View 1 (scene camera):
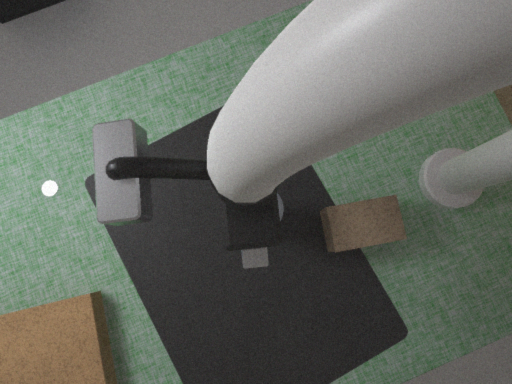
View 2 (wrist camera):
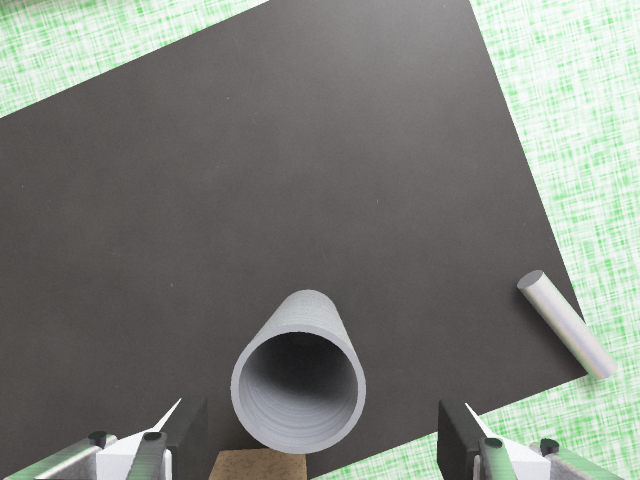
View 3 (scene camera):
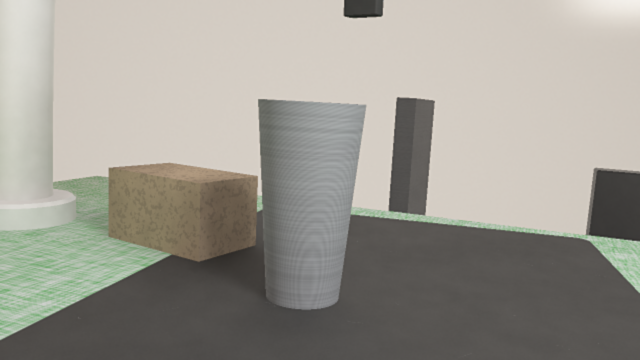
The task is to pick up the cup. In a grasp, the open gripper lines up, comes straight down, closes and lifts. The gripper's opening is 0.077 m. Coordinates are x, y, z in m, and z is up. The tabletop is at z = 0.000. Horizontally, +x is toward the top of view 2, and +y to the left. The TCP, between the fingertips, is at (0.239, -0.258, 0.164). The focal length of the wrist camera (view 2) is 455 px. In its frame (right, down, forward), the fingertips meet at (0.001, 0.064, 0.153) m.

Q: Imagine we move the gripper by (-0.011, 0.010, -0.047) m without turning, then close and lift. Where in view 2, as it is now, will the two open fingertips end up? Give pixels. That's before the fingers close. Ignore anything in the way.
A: (213, 395) and (388, 398)

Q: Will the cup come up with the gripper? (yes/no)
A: no

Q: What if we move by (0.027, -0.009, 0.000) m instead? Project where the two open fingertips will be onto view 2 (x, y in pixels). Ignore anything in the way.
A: (232, 349) and (466, 353)

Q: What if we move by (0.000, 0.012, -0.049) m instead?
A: (210, 370) and (383, 372)
